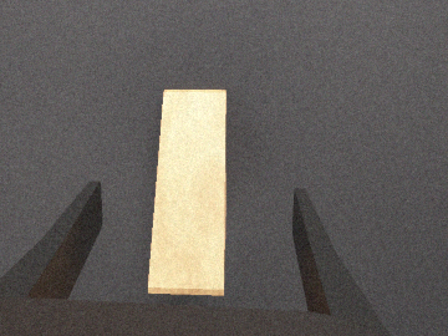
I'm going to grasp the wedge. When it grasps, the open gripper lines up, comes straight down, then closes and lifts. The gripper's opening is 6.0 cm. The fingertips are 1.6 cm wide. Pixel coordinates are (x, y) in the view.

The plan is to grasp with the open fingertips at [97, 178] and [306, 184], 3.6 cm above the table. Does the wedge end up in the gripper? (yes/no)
no
